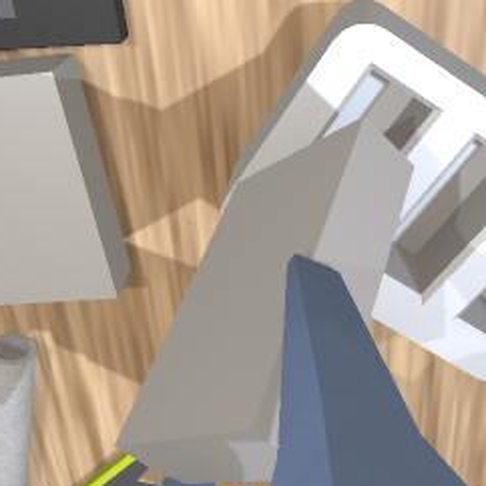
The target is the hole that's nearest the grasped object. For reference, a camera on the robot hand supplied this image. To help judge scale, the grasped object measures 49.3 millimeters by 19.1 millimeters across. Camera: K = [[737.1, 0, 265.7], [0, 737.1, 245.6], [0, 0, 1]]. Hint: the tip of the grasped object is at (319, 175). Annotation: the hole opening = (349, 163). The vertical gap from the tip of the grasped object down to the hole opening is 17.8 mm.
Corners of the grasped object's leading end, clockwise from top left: (237, 182), (364, 115), (414, 166), (283, 222)
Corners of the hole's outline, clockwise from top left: (372, 71), (433, 112), (328, 242), (272, 208)
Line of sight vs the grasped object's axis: 50 degrees
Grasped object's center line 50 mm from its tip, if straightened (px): (310, 279)
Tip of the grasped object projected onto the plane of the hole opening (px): (321, 148)
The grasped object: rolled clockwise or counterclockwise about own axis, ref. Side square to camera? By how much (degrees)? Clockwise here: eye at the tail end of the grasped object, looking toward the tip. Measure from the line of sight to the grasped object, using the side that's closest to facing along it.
Clockwise, 32 degrees
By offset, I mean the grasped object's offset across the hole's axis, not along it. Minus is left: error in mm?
-8.0 mm
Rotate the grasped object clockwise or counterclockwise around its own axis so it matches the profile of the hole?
Counterclockwise
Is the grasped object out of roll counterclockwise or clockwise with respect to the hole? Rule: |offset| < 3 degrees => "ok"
Clockwise
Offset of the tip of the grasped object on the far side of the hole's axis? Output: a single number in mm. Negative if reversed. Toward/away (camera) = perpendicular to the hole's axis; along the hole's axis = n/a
-4.3
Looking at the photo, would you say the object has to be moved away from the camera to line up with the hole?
Yes
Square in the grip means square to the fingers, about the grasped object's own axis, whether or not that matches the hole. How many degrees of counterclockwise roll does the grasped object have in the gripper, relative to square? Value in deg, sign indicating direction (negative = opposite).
-21
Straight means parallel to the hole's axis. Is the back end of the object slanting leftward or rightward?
It slants leftward.
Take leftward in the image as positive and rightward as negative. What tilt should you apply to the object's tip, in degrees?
13°
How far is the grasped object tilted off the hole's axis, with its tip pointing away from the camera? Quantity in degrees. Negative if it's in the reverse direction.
-23
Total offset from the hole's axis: 9.1 mm
